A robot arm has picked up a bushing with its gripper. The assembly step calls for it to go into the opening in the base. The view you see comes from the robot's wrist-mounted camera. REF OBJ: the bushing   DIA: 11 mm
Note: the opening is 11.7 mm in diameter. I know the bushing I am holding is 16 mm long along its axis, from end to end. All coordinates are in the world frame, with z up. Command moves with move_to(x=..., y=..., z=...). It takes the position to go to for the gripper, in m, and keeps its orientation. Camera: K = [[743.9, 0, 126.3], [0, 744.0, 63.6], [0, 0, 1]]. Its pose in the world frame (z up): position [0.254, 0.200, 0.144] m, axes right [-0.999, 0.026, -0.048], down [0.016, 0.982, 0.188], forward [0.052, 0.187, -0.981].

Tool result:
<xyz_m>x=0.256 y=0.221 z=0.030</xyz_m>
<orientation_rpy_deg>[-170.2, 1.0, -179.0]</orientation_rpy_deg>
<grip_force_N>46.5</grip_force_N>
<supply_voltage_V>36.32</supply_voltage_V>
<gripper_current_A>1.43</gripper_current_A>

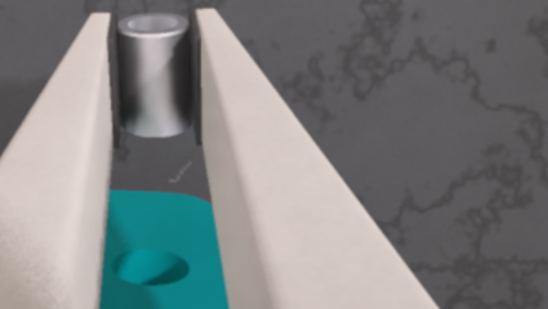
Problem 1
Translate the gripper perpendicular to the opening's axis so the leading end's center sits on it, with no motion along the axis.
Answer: move_to(x=0.256, y=0.221, z=0.038)

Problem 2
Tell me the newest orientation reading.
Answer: [-170.2, 1.0, -179.0]
